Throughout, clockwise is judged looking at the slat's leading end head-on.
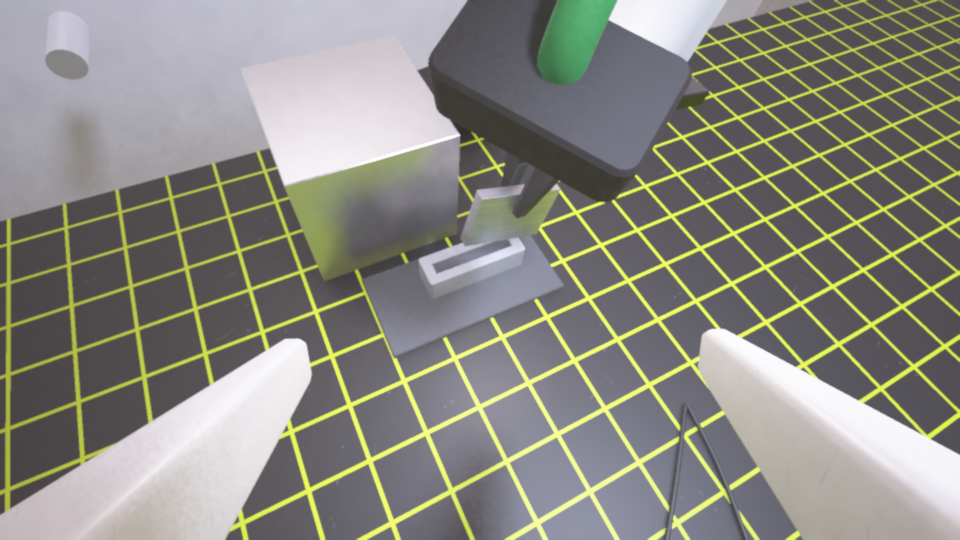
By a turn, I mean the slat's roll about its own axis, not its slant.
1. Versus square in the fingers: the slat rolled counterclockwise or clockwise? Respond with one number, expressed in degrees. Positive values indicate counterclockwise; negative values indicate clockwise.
+8
